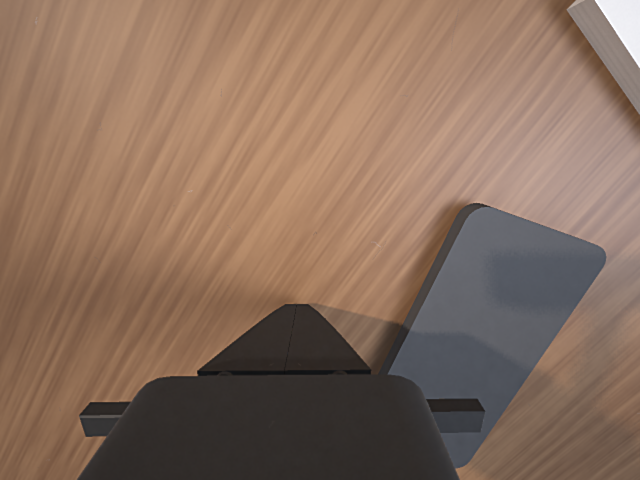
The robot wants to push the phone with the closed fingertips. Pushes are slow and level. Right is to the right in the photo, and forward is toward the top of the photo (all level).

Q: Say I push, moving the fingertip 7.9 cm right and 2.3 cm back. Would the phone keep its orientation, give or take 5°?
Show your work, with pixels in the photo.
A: The push goes from (296, 310) to (440, 346).
In the photo, it goes mostly right.
The center of mass is at (464, 353).
The push's line passes through the center of mass.
Pushing right, through the center of mass, slides it with almost no turn.
Answer: Yes.

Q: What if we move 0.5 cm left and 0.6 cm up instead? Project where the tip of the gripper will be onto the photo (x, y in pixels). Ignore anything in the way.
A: (286, 316)

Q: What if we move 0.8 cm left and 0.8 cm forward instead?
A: (281, 297)
